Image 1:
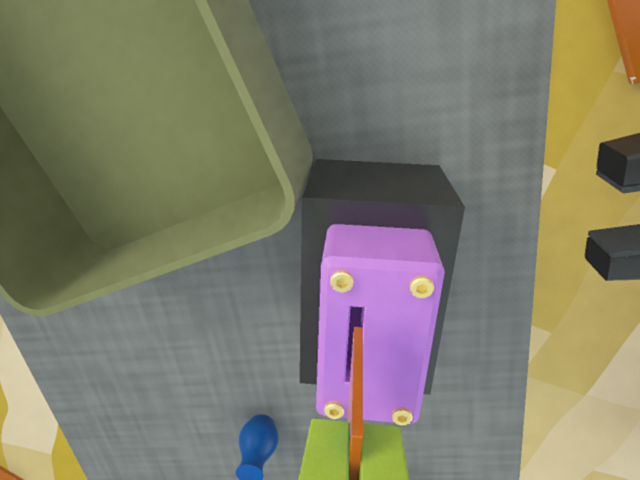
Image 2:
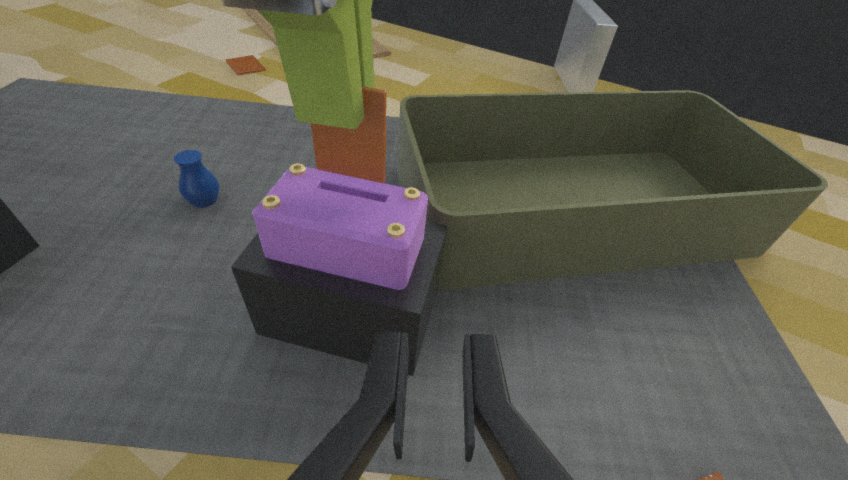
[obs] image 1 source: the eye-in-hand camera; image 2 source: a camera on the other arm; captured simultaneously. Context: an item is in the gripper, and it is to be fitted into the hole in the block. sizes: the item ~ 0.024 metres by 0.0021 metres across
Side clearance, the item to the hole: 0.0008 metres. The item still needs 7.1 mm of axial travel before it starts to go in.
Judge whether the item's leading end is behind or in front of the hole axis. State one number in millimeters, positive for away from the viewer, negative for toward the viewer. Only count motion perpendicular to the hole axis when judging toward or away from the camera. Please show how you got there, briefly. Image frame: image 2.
Image 2: leading end at (350, 175), hole at (352, 191)
Image 1: leading end at (355, 365), hole at (354, 347)
Let g be the gap along the axis, d the offset away from image 2's camera, and s the offset to the right in image 2
s ≈ -0.1 mm
In image 2 it looks 5.4 mm out along the axis: 0.78 g + 0.62 d = 5.4
In image 1 it looks 0.3 mm across the axis (right is positive): -0.94 d - 0.35 s = 0.3
Solving: g = 7.1 mm, d = -0.3 mm
Answer: -0.3
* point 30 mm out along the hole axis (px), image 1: (352, 441)
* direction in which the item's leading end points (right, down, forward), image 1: [0.09, -0.42, 0.90]
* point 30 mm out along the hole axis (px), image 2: (347, 113)
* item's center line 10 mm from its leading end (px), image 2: (349, 150)
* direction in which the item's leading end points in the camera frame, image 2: [-0.07, 0.71, 0.70]
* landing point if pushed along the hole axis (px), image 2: (351, 191)
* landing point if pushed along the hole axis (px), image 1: (355, 347)
